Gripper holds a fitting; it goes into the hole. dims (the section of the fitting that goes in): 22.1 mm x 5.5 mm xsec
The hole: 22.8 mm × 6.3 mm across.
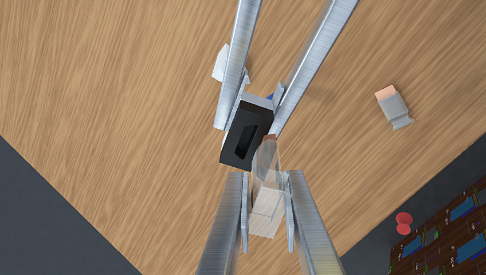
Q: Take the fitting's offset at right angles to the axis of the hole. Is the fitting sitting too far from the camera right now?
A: Yes

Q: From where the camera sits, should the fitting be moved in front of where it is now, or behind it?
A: in front

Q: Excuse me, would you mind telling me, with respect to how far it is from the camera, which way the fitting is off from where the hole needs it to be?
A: Too far from the camera

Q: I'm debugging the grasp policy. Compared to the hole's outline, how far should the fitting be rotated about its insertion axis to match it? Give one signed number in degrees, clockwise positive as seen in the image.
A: 4°

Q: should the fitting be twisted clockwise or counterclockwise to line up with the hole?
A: clockwise

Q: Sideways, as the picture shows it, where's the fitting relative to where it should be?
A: Too far right
